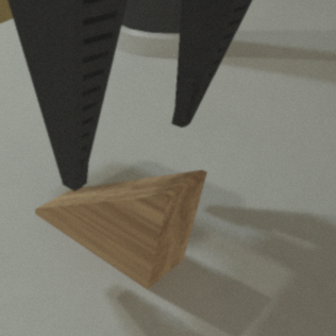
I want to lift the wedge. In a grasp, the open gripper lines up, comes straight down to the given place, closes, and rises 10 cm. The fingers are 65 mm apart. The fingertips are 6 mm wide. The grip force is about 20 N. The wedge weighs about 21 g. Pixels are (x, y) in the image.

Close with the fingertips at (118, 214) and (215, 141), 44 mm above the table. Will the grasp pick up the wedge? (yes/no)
no
